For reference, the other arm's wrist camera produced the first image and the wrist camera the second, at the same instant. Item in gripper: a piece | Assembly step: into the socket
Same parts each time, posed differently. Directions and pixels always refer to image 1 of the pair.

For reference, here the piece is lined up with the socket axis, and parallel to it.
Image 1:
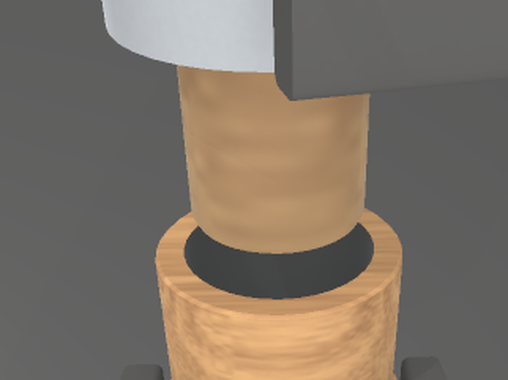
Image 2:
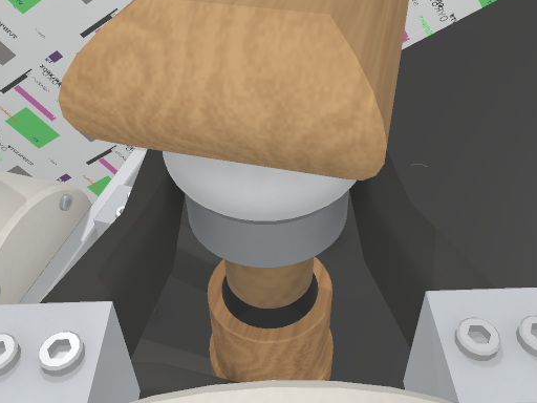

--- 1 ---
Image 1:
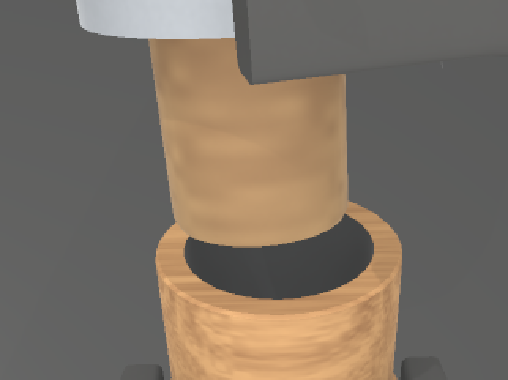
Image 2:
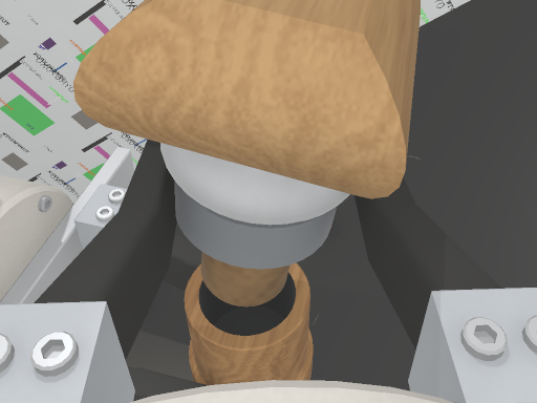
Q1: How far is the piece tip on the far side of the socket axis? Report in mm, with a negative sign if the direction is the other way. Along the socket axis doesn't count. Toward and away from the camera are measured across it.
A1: -1.2

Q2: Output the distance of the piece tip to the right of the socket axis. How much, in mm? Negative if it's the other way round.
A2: -2.0
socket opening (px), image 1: [279, 245]
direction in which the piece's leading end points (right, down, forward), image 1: [0.05, 0.85, 0.53]
